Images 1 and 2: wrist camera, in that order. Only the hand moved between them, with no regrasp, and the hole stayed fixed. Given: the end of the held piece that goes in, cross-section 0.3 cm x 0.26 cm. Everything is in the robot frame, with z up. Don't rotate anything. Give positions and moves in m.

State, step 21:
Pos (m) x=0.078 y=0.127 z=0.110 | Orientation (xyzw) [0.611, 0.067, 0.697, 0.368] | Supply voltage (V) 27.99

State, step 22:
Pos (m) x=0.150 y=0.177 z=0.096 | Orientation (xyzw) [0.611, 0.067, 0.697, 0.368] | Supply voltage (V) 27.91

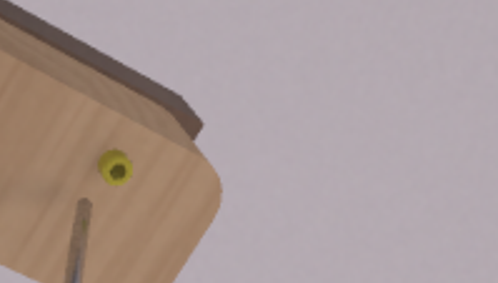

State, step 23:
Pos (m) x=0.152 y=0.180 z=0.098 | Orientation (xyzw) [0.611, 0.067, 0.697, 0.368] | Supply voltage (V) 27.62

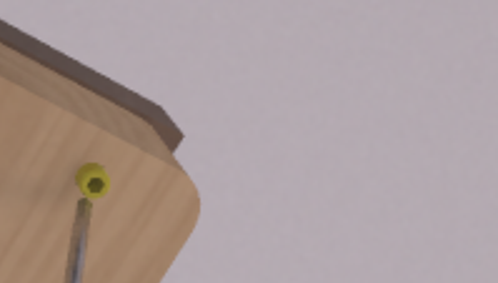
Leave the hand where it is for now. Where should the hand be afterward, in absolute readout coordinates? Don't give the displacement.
x=0.152 y=0.180 z=0.098

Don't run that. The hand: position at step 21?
x=0.078 y=0.127 z=0.110
